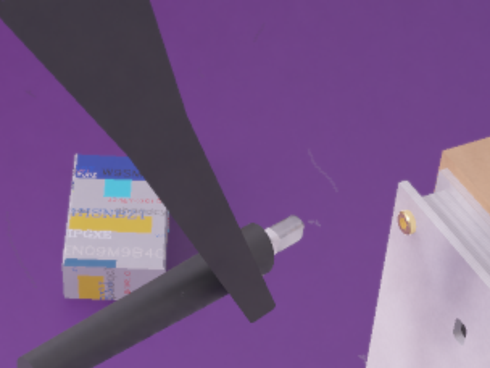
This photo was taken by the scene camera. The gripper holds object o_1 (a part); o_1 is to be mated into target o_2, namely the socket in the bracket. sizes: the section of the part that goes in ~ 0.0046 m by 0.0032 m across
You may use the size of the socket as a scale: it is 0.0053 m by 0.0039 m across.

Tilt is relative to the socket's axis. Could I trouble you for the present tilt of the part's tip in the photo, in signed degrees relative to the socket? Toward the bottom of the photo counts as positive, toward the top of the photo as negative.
-10.8°
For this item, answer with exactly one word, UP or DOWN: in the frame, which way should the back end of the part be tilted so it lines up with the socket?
UP
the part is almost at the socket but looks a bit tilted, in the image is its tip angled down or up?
its tip is angled up.
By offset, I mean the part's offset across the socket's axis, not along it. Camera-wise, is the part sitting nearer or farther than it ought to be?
nearer
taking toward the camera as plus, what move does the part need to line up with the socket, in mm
-8.3 mm
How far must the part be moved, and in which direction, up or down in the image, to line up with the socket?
27.7 mm down
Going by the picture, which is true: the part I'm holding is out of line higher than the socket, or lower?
higher
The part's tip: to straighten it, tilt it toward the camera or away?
Toward, by 9.7°.
